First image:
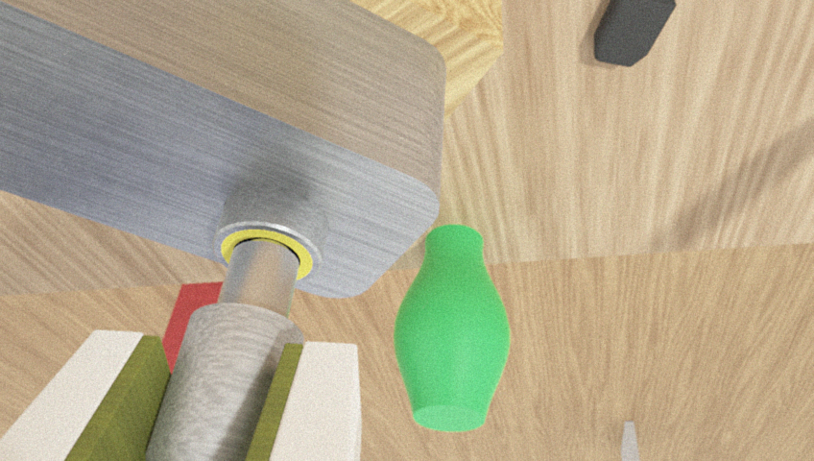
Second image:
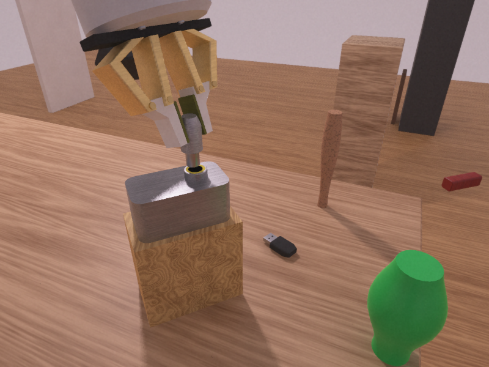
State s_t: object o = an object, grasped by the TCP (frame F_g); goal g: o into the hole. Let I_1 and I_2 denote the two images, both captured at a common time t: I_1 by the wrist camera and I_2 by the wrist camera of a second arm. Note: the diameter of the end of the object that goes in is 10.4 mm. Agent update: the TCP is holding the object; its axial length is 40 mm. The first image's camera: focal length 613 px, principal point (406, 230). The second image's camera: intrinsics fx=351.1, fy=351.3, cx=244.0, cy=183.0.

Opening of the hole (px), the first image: (267, 257)
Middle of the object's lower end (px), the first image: (267, 252)
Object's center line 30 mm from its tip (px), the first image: (218, 444)
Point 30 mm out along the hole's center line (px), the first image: (219, 443)
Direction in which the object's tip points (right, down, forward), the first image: [0.07, -0.79, 0.61]
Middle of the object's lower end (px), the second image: (193, 165)
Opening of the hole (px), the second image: (195, 168)
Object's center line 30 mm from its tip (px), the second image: (190, 128)
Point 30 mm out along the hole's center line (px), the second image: (192, 131)
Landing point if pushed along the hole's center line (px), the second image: (193, 167)
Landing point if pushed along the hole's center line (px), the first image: (269, 246)
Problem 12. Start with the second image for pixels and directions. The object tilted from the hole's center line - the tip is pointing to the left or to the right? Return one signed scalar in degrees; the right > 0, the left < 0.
0.0
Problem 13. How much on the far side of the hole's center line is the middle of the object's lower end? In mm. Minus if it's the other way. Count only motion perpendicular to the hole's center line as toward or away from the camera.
2.8
